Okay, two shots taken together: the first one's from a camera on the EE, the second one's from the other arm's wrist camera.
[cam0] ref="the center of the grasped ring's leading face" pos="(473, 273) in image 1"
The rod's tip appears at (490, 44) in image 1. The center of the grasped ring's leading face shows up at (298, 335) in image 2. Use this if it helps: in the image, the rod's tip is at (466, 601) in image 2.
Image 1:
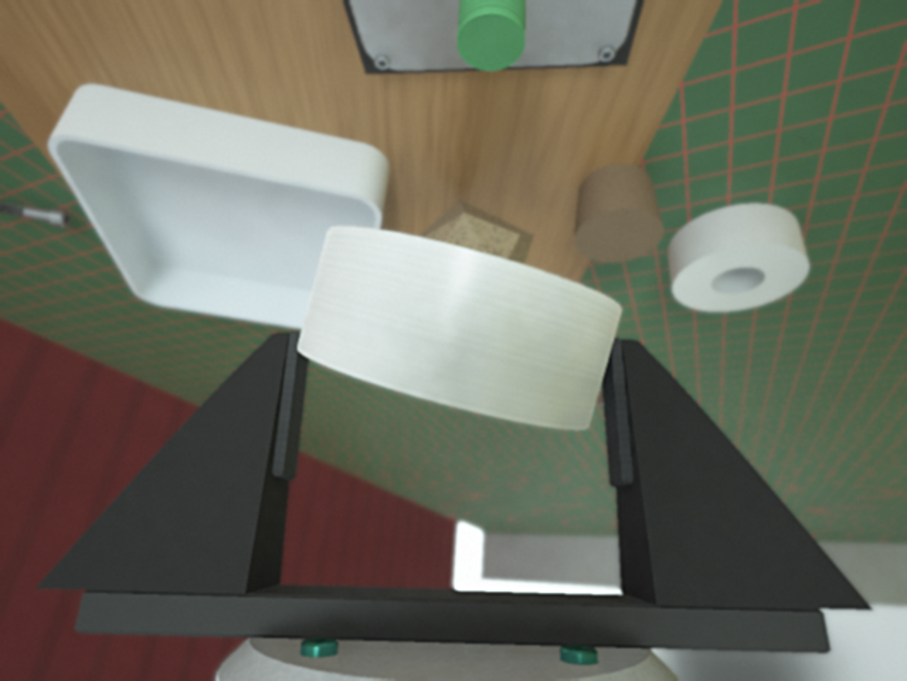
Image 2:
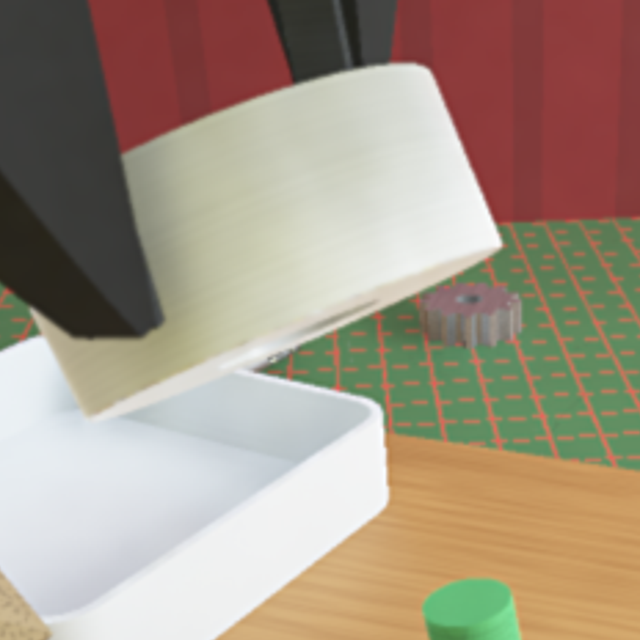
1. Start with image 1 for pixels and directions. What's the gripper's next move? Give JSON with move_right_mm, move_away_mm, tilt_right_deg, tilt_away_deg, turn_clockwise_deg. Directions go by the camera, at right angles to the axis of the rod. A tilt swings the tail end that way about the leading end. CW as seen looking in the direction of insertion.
{"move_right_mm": 1.1, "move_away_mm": -15.4, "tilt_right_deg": 12, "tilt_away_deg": -19, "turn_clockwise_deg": 0}
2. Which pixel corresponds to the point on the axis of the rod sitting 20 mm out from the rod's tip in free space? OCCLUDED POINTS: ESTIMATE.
(486, 134)
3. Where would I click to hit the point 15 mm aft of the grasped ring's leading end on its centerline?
(452, 348)
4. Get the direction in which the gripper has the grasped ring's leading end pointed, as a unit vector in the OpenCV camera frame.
[0.26, -0.96, -0.03]
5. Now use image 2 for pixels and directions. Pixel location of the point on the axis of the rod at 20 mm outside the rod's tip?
(439, 471)
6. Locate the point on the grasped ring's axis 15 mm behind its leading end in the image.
(246, 221)
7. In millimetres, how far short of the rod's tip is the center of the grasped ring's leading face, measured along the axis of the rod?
39.2 mm
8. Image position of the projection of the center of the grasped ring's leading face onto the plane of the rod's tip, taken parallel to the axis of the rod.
(367, 596)
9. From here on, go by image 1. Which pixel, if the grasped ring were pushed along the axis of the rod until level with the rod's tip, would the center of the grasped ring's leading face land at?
(482, 104)
